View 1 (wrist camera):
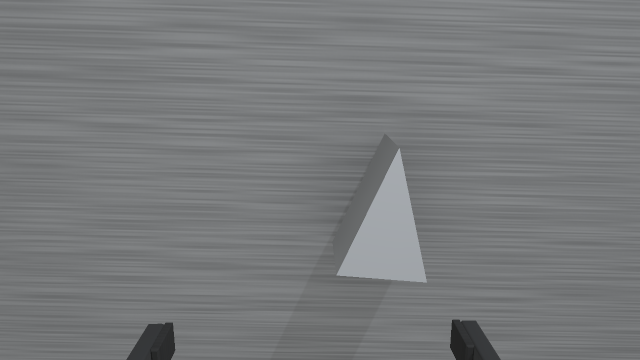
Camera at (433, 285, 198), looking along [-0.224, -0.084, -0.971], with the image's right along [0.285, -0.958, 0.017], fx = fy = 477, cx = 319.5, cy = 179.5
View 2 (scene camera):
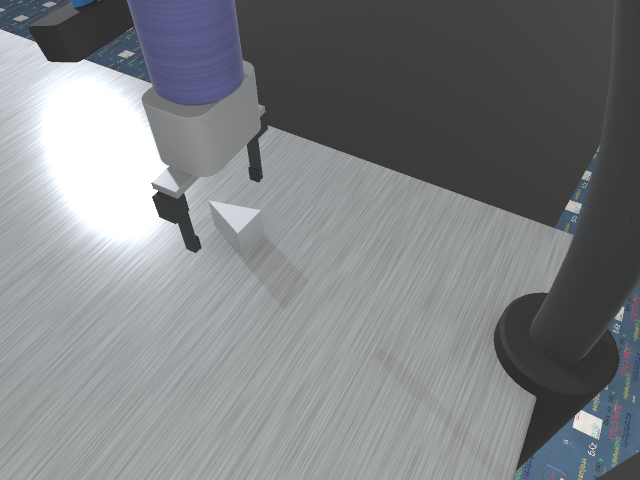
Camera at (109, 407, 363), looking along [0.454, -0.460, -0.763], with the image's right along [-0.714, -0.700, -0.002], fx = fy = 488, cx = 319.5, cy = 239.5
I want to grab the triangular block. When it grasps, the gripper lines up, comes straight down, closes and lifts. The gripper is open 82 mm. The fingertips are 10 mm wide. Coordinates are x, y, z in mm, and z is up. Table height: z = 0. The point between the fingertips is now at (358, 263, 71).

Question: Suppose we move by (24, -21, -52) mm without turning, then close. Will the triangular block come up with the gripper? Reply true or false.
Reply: true

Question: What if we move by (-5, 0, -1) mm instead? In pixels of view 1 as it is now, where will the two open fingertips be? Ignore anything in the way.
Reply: (172, 347) and (443, 344)

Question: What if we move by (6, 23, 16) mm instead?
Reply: (73, 328) and (392, 324)

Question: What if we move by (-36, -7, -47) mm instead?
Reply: (203, 351) and (403, 349)

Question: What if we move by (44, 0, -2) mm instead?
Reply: (210, 197) and (502, 195)

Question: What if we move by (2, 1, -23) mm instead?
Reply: (192, 293) and (431, 290)
